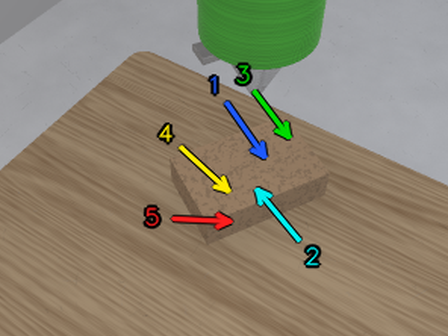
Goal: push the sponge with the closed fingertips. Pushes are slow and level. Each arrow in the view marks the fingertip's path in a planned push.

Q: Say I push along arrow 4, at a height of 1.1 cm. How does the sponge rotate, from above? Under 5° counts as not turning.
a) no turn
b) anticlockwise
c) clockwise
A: b
